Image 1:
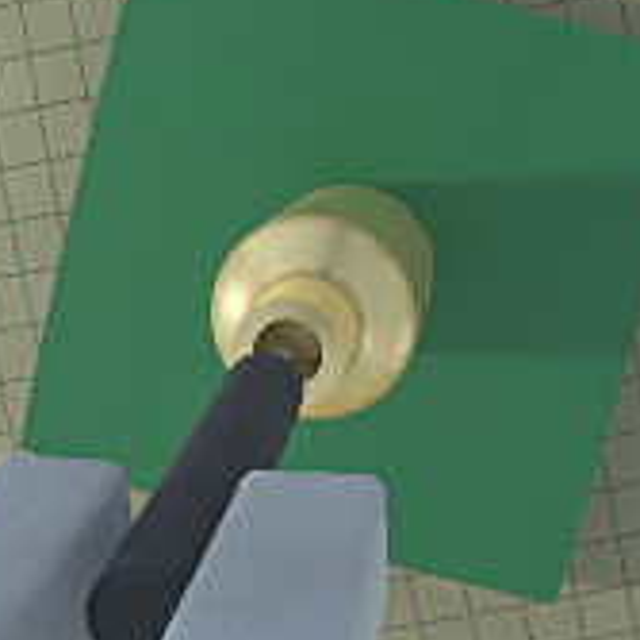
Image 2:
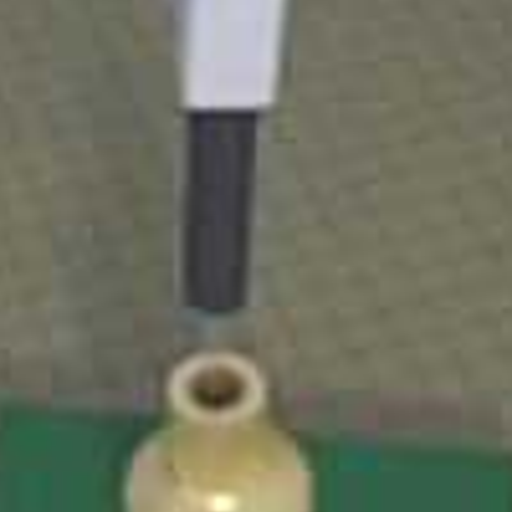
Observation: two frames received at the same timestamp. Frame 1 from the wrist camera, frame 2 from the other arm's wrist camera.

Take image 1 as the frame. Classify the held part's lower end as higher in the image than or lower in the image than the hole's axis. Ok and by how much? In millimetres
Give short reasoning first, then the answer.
Leading end at (282, 354), hole at (287, 353)
Gap along the axis ≈ 4.5 mm
Pushed straight in, it lands at (287, 347)
Its miss has a component of 5.5 px up in the image
Scale that way ≈ 6.27 px/mm
Offset = 5.5 / 6.27 = 0.9 mm
=> Higher, 0.9 mm
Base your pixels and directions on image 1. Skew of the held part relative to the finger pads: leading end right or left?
Left
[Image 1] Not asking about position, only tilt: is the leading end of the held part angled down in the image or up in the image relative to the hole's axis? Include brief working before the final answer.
Leading end at (282, 354)
50 mm back along its center line: (227, 463)
If it were straight, that would be at (213, 445)
The difference has a component of 17.2 px down in the image
At about 8.23 px/mm, that's 17.2 / 8.23 = 2.1 mm
Its tail end leans asin(2.1 / 50) = 2° that way, so its leading end points up in the image
=> Up
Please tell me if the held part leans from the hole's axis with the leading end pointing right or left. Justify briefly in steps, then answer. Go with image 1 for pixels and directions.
Leading end at (282, 354)
50 mm back along its center line: (227, 463)
If it were straight, that would be at (213, 445)
The difference has a component of 13.4 px right
At about 8.49 px/mm, that's 13.4 / 8.49 = 1.6 mm
Its tail end leans asin(1.6 / 50) = 2° that way, so its leading end points left
=> Left
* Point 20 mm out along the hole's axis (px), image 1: (265, 383)
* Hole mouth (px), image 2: (217, 388)
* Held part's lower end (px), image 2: (212, 372)
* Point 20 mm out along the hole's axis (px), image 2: (216, 312)
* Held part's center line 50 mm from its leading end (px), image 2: (221, 157)
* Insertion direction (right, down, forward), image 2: [0.03, 0.70, 0.72]
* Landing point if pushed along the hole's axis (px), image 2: (212, 388)
